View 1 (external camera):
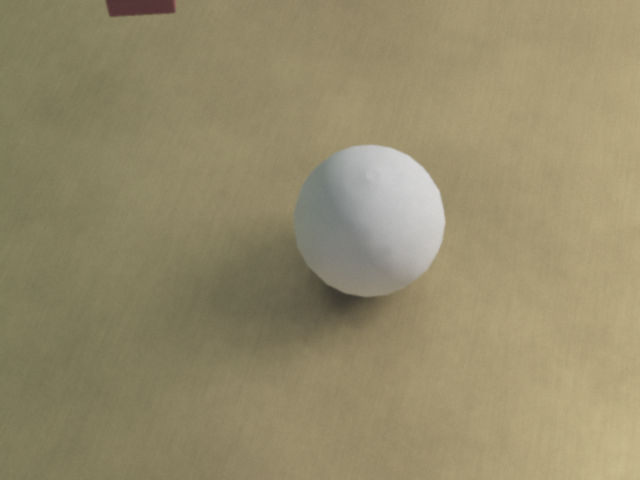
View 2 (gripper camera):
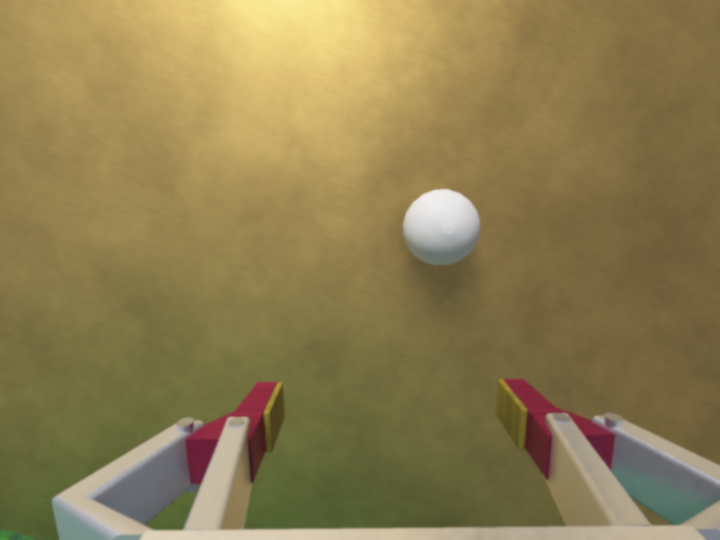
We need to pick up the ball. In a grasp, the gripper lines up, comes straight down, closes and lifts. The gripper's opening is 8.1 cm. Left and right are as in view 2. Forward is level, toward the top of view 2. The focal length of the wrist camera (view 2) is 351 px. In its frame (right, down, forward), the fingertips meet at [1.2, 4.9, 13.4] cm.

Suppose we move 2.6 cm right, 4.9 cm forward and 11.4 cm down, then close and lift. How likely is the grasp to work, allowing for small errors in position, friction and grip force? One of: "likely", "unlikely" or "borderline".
likely

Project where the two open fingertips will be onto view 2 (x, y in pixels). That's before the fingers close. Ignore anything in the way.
[356, 241] and [476, 239]

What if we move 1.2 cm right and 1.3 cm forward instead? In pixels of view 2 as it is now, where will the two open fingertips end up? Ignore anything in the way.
[315, 367] and [531, 364]

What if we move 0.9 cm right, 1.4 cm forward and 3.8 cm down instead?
[319, 329] and [488, 327]

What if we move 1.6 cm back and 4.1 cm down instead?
[302, 384] and [463, 382]
